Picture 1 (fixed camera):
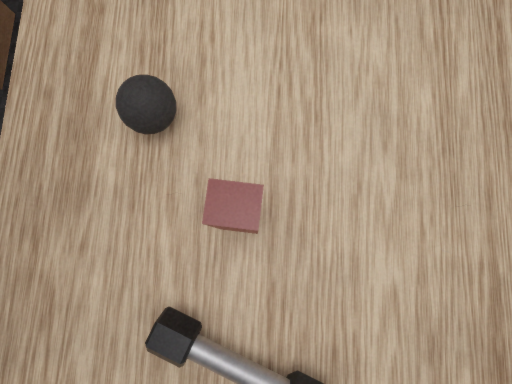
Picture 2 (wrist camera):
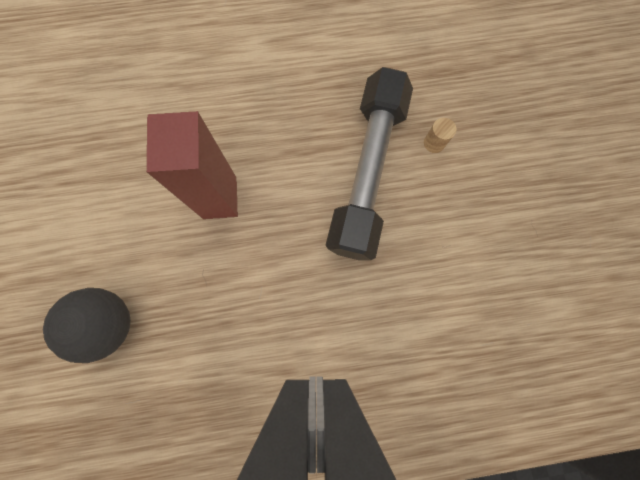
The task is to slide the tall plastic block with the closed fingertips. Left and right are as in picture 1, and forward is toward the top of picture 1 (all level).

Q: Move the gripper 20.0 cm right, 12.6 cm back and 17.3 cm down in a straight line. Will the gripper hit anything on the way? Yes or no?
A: No
